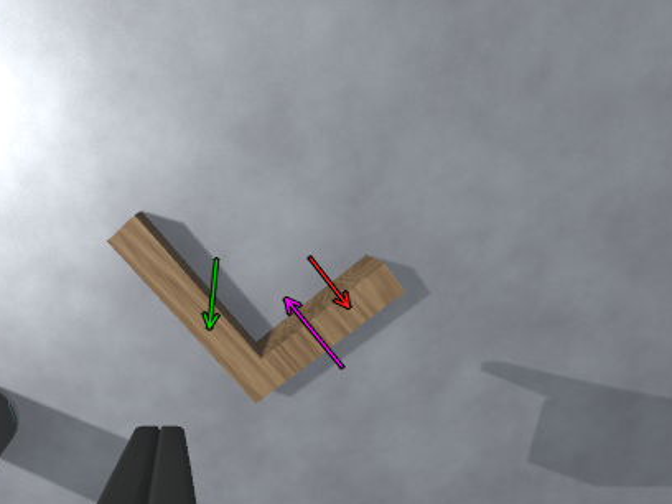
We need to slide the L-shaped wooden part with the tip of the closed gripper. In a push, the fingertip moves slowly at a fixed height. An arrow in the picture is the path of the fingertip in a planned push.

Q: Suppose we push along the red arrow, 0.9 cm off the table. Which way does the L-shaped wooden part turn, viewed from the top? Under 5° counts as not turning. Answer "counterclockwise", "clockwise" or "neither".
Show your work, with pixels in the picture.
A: The push goes from (310, 258) to (348, 306).
In the picture, it goes mostly down.
The center of mass is at (249, 312).
The push's line passes right of the center of mass.
Pushing down, right of the center of mass, turns it clockwise.
Answer: clockwise
